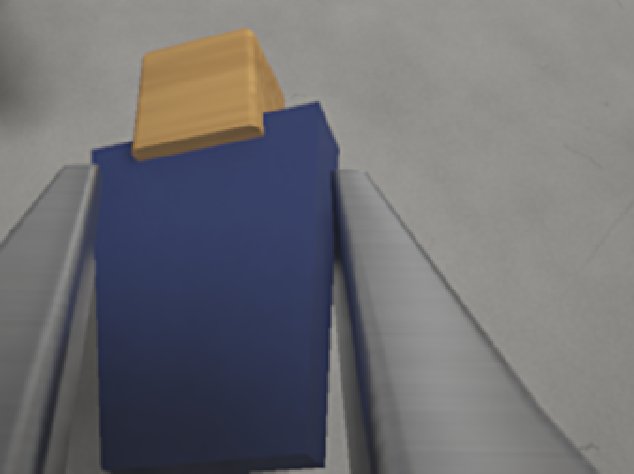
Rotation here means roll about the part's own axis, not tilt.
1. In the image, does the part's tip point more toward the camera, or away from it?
Away
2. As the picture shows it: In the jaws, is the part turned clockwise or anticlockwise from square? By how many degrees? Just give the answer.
Anticlockwise, 21.3 degrees
